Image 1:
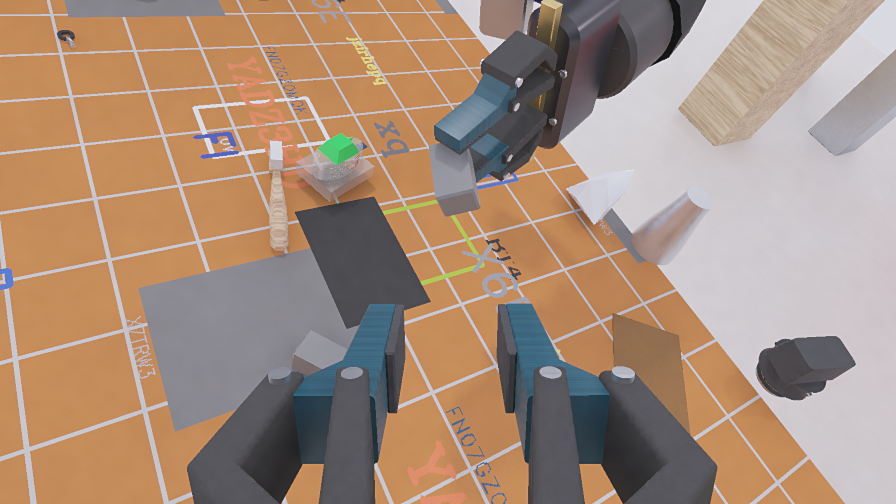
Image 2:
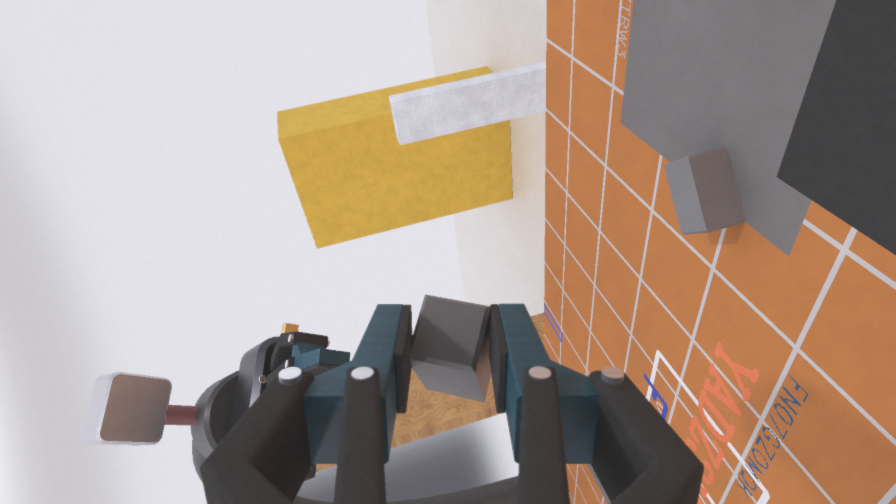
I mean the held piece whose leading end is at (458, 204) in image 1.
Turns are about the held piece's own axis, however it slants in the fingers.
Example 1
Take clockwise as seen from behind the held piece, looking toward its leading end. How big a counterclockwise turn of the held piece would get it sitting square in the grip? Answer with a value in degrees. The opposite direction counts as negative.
15
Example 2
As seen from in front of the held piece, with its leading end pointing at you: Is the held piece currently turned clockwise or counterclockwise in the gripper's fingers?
Counterclockwise
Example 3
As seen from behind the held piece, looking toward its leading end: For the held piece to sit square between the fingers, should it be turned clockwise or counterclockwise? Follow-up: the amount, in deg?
15 degrees counterclockwise
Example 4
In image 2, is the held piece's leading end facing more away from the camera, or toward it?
Away
